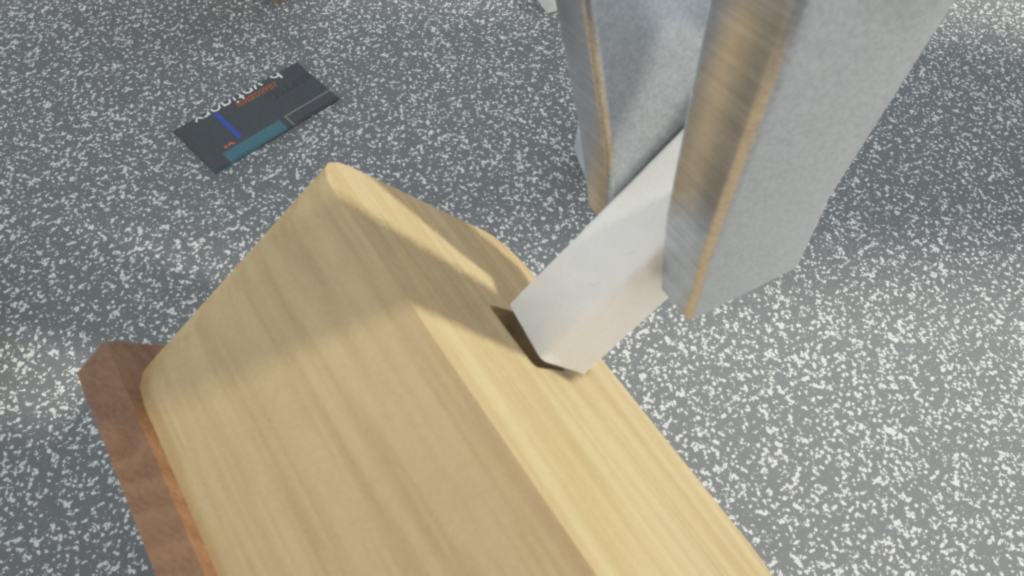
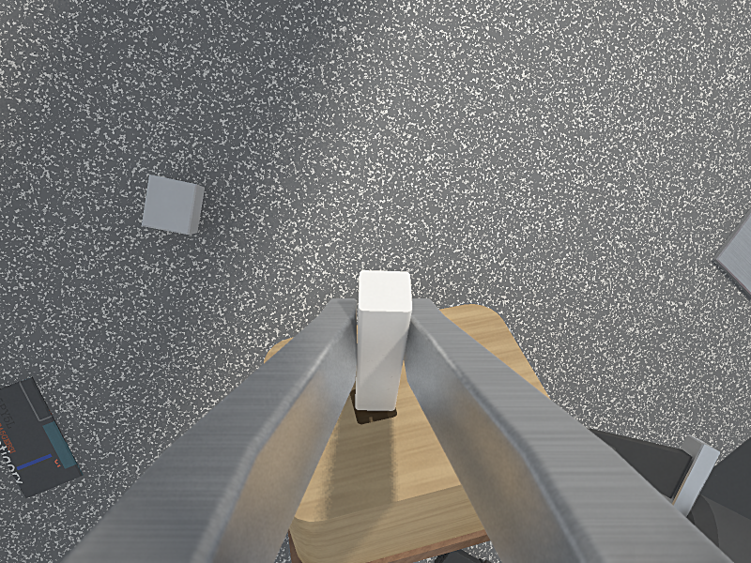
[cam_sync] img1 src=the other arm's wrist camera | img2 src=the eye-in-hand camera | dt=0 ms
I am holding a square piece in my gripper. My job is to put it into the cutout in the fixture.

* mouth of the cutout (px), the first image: (528, 338)
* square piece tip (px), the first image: (548, 338)
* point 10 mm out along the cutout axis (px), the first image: (568, 301)
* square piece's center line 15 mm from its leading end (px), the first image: (606, 282)
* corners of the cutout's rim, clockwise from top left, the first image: (487, 303), (522, 313), (567, 371), (534, 367)
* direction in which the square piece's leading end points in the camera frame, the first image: [-0.66, 0.67, 0.33]
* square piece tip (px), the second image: (375, 392)
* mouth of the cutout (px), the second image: (373, 403)
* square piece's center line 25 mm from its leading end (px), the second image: (378, 354)
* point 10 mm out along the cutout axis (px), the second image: (373, 386)
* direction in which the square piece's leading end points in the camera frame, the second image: [-0.04, 0.65, 0.76]
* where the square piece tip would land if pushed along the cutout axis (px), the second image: (375, 395)
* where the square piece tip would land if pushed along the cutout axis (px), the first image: (539, 346)
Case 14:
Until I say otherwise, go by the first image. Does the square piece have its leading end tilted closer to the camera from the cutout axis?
no
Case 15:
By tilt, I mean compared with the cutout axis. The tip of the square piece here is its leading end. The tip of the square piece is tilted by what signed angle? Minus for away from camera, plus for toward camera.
-6°
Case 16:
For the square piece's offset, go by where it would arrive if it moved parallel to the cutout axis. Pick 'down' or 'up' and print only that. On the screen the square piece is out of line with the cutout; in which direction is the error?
down
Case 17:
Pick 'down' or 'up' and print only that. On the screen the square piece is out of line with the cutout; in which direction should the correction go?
up
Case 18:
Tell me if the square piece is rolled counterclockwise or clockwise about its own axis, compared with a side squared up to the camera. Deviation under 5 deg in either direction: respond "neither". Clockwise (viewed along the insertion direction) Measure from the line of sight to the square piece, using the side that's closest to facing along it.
clockwise
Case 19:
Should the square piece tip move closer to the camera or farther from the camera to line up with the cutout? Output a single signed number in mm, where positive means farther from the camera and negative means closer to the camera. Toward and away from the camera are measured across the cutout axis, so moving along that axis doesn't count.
-2.1
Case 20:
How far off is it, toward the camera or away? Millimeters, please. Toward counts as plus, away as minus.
-2.1 mm
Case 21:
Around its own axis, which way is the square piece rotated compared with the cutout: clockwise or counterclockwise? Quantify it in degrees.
14 deg clockwise
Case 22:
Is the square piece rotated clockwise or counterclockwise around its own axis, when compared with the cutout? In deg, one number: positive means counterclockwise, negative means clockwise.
-14
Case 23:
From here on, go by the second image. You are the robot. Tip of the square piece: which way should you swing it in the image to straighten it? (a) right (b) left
a
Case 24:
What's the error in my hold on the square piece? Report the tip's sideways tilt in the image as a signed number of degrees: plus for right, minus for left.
-2°
